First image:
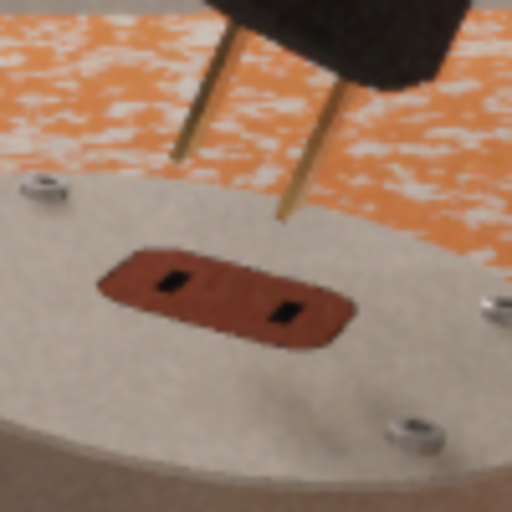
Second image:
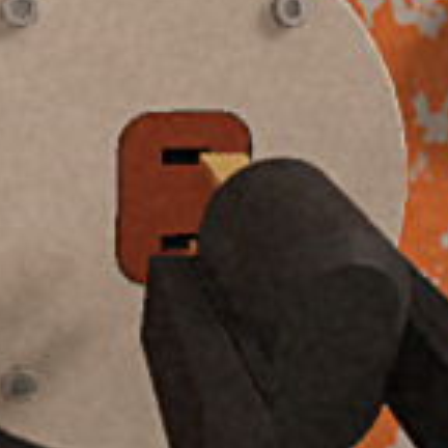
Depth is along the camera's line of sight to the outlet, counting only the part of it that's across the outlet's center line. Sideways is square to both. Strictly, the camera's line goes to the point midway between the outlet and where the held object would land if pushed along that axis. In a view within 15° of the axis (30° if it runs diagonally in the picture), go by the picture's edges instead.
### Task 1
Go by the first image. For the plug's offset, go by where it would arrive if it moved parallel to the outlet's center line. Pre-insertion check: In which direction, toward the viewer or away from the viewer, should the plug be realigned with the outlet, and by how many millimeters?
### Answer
Toward the viewer, 1 mm
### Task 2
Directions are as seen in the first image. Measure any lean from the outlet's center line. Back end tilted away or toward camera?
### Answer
toward
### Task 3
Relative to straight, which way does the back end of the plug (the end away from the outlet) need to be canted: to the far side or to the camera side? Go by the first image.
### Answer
Far side
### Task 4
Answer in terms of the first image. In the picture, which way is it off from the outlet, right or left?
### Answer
left
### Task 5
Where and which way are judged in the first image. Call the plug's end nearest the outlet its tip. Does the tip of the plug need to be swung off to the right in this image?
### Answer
Yes.
